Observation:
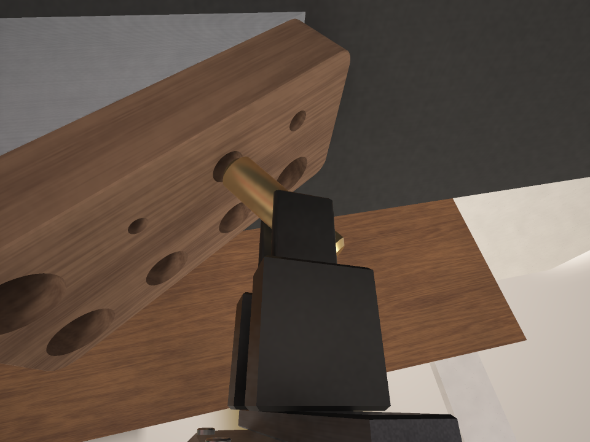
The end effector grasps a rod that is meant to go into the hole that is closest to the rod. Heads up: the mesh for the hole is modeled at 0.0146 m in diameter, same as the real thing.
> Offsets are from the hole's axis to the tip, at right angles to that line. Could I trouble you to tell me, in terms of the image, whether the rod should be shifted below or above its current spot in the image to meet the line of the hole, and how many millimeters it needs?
Below, 0.8 mm

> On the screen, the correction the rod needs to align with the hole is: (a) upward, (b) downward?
(b) downward

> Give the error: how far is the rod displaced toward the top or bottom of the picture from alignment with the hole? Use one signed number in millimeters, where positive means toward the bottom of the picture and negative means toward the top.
-0.8 mm

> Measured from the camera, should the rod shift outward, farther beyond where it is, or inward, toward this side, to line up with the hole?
Outward
